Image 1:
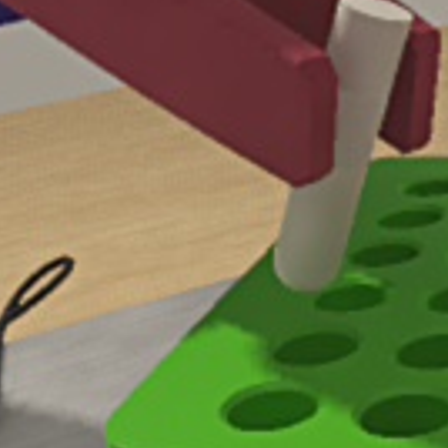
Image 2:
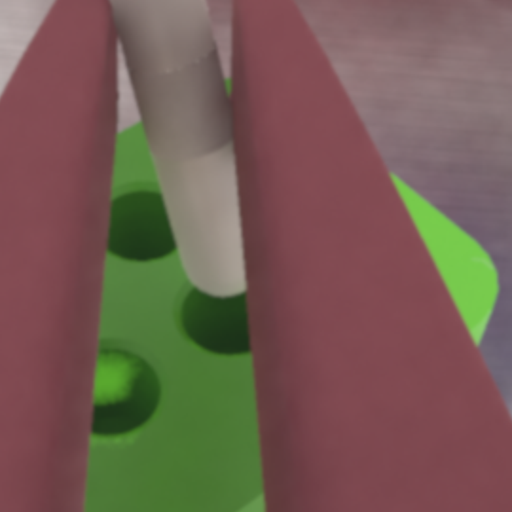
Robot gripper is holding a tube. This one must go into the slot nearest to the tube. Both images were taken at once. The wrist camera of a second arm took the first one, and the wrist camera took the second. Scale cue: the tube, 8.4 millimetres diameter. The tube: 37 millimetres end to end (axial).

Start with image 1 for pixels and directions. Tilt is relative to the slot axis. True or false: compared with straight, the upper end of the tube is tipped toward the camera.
True
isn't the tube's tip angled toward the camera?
no
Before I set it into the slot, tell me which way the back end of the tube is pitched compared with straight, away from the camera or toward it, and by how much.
Toward the camera by 9°
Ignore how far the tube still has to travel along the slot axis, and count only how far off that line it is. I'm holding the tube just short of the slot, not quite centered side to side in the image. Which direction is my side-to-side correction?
Rightward.
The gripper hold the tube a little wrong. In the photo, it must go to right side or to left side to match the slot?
Right side
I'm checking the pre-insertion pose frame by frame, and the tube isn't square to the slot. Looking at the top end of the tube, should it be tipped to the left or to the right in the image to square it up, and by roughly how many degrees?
To the left, about 20°
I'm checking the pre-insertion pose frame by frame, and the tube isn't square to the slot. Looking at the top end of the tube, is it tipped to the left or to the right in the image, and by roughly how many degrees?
To the right, about 20°
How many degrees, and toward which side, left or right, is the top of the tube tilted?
20 degrees, right
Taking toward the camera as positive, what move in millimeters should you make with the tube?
1.7 mm
